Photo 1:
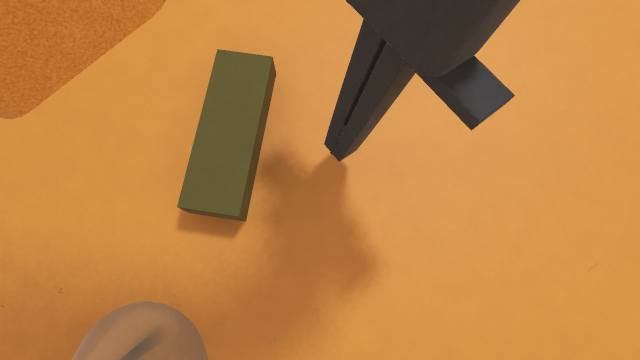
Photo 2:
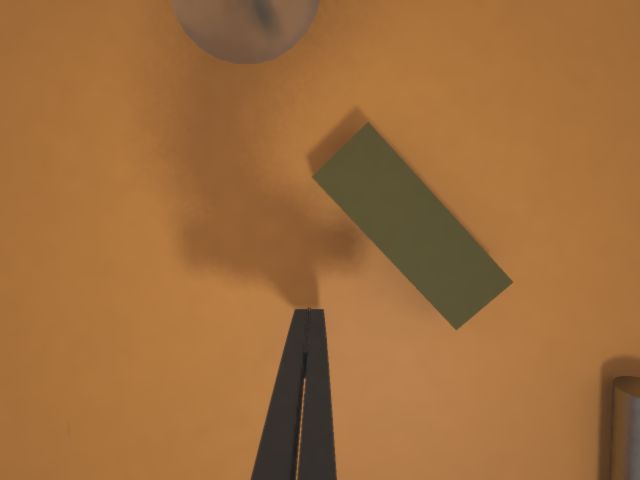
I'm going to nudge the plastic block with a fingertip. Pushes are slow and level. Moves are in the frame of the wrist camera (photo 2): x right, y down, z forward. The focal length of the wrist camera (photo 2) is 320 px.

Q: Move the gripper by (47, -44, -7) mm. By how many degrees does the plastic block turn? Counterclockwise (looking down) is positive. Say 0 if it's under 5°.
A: 0

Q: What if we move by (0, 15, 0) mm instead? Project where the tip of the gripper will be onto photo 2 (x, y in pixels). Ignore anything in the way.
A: (309, 348)

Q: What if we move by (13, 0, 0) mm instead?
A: (334, 319)

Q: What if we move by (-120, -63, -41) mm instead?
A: (0, 184)

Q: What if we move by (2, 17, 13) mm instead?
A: (313, 343)

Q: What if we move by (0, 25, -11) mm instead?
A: (309, 376)

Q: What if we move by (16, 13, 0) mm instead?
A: (340, 345)
